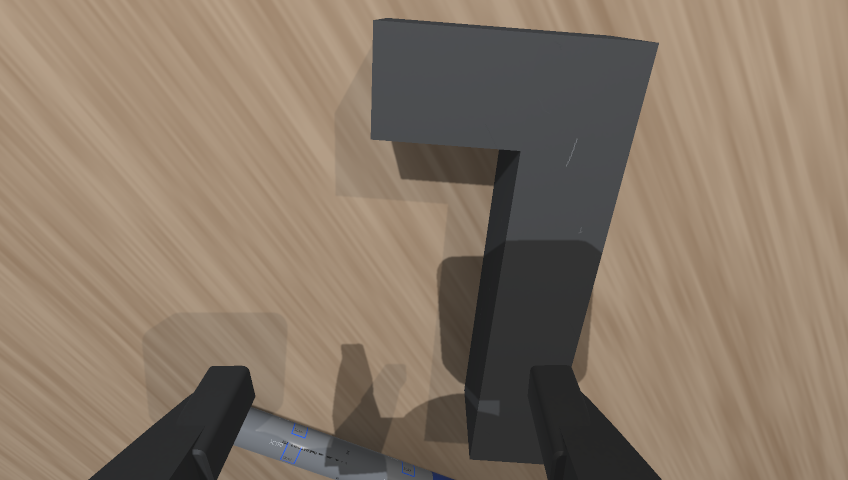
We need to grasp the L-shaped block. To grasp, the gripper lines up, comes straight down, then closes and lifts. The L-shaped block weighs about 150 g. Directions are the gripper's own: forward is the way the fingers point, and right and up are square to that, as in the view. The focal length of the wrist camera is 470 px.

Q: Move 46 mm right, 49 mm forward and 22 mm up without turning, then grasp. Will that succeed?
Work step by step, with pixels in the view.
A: Open fingertips: (463, 197) and (670, 194)
Their height above the table: 28 mm
Way in: clear.
The fingers overlap it by 6 mm from their tips.
Width at the pads: 27 mm
Once gripped, the pads press on it about 5° from head-on.
Weight: about 150 g
Center of mass: (517, 233), 18 mm horizontally from the middle of where it's gripped
The pads can hold that.
Answer: Yes.

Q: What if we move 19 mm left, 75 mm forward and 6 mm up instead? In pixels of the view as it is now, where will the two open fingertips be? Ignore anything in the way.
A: (271, 214) and (435, 212)

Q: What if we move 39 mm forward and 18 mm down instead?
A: (309, 335) and (499, 334)

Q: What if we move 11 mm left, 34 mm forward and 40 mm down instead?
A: (278, 403) and (462, 403)
